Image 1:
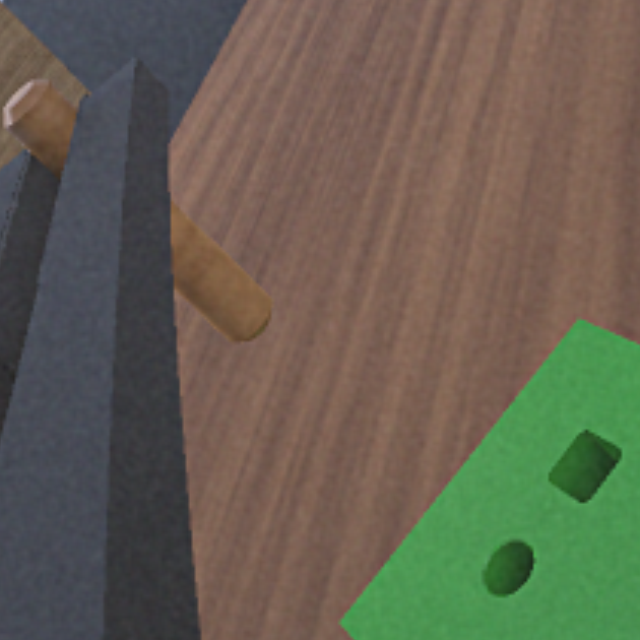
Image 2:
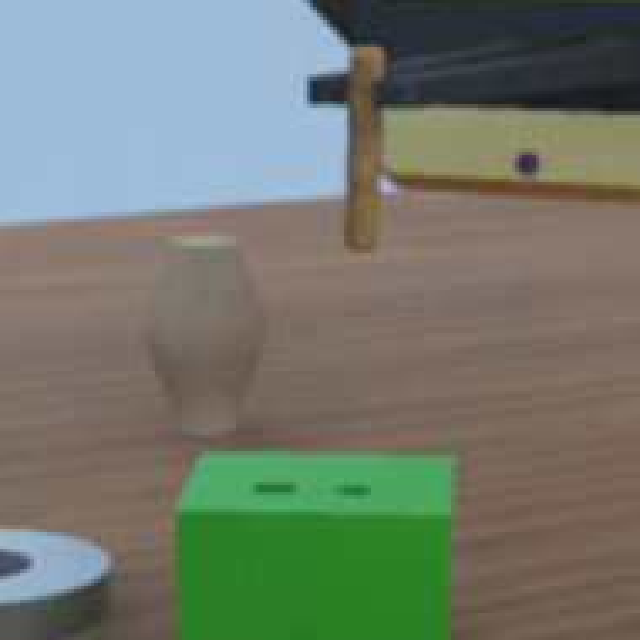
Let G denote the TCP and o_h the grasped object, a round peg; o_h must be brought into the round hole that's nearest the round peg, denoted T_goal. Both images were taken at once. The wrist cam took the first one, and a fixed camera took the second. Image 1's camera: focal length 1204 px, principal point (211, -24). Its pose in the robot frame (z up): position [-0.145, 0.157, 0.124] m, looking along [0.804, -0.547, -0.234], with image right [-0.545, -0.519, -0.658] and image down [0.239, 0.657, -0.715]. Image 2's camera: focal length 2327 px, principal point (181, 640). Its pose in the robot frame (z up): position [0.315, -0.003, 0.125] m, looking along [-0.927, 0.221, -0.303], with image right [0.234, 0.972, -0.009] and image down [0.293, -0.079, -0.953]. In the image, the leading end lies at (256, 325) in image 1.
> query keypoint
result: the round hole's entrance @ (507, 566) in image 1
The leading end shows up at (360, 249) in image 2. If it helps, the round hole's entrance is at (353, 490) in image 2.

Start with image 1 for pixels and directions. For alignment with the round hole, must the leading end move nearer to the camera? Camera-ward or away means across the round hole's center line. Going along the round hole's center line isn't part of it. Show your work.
Image 1: leading end at (256, 325), round hole at (507, 566)
Image 2: leading end at (360, 249), round hole at (353, 490)
Let g be the gap along the axis, d the offset away from image 1's camera, and s the offset downward in image 1
s ≈ 0.6 mm
In image 1 it looks 29.4 mm out along the axis: 0.76 g + 0.65 d = 29.4
In image 2 it looks 39.1 mm out along the axis: 0.97 g - 0.24 d - 0.03 s = 39.1
Solving: g = 40.0 mm, d = -1.5 mm
Answer: no
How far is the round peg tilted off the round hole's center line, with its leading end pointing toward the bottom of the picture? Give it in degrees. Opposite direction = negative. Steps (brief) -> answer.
Leading end at (256, 325)
30 mm back along its center line: (33, 110)
If it were straight, that would be at (37, 106)
The difference has a component of 5.5 px toward the bottom of the picture
At about 11.41 px/mm, that's 5.5 / 11.41 = 0.5 mm
Its rear end leans asin(0.5 / 30) = 1° that way, so its leading end points toward the top of the picture
Answer: -1
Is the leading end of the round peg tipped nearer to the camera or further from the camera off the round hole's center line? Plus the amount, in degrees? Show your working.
If it were straight, the round peg would be seen about 63° from end-on
It's seen about 64° from end-on
Its rear end leans 64 - 63 = 1° further from the camera, so its leading end points nearer to the camera
Answer: 1° nearer
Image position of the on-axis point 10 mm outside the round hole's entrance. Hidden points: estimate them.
(448, 507)
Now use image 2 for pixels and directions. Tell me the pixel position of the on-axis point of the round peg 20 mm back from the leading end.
(364, 124)
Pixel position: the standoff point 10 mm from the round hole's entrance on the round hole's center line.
(353, 431)
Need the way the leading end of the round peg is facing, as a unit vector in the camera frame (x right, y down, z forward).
[0.00, 0.95, 0.32]
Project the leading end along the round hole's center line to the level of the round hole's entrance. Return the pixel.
(357, 488)
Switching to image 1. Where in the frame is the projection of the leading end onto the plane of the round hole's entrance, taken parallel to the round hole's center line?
(510, 577)
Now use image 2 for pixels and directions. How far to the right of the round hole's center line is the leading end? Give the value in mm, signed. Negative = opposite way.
0.8
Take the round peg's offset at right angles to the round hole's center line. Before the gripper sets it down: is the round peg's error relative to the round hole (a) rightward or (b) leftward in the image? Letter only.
a
